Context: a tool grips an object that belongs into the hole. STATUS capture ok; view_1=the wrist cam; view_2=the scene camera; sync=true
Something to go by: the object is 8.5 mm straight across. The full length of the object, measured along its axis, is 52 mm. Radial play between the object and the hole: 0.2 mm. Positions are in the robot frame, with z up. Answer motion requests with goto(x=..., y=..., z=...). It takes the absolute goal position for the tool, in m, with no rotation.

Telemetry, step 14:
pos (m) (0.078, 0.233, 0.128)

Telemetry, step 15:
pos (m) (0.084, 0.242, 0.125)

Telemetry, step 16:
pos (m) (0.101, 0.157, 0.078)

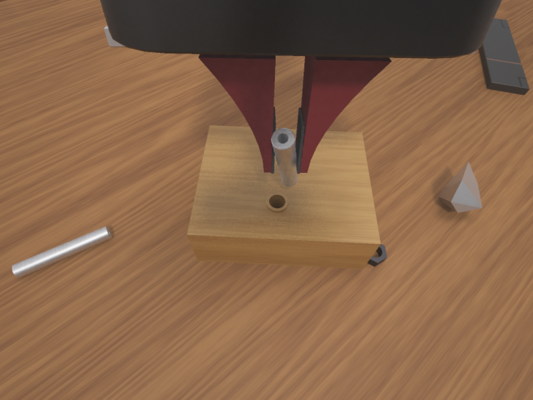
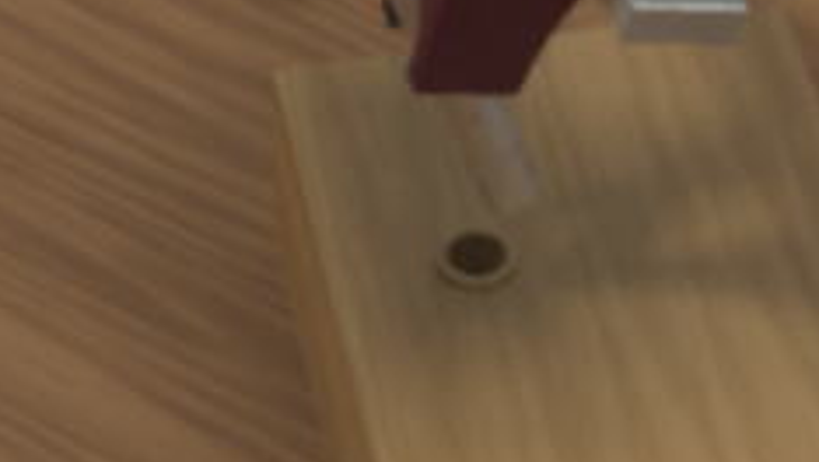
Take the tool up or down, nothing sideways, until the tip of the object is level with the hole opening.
goto(x=0.101, y=0.157, z=0.061)
